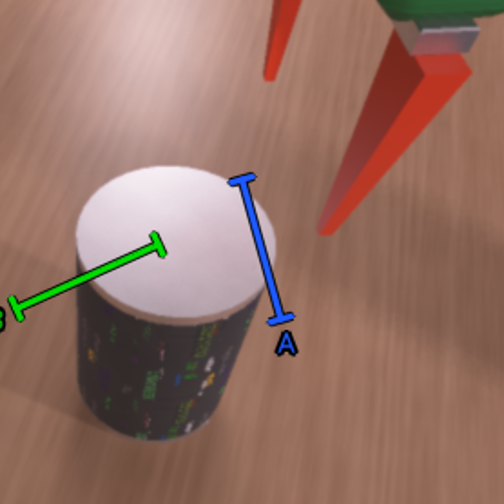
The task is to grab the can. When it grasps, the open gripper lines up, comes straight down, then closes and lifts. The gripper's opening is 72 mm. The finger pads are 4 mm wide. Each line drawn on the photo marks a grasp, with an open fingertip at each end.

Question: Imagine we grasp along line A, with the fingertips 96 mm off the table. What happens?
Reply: It slips out as the fingers close.
